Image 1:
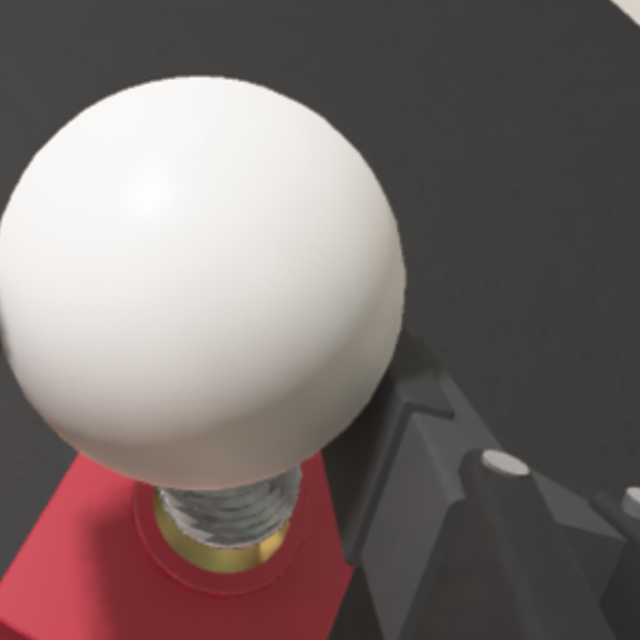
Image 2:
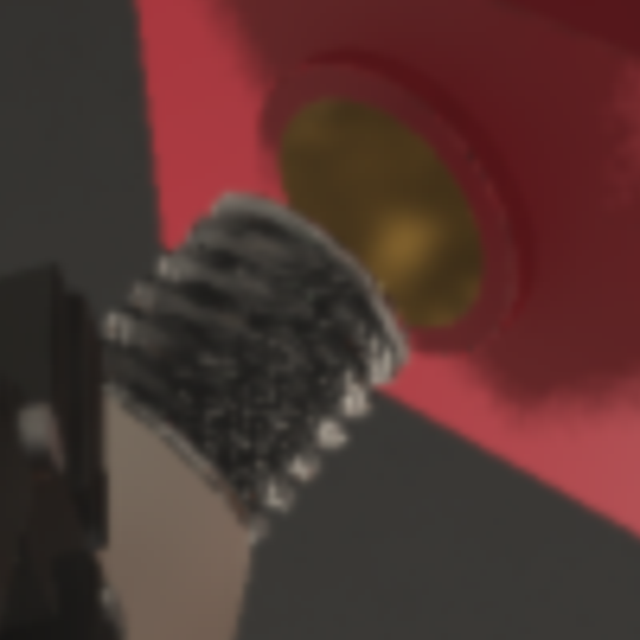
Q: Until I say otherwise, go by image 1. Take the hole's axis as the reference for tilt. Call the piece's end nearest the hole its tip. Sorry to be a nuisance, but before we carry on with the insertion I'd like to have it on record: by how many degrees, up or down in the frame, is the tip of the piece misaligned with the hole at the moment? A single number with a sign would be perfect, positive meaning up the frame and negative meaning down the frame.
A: -9°
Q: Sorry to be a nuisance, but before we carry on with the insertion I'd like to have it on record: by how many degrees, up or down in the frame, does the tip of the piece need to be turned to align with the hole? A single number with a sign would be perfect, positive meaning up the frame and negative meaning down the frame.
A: +9°
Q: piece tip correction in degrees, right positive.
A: -15
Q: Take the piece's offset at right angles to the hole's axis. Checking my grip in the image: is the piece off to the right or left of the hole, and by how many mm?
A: Left, 1 mm
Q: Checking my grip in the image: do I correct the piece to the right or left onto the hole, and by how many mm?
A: Right, 1 mm
